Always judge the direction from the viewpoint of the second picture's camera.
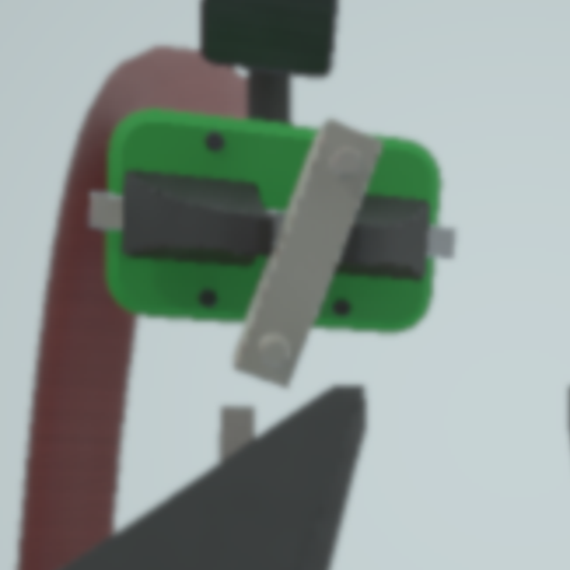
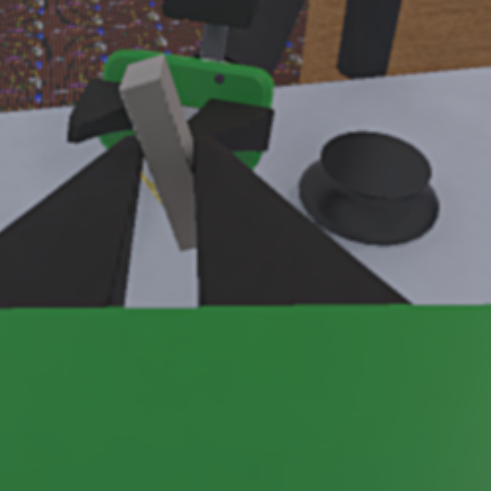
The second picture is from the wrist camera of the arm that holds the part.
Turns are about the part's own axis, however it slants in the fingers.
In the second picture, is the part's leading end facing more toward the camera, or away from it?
Away

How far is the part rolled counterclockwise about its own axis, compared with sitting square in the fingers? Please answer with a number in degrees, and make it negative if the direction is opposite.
17
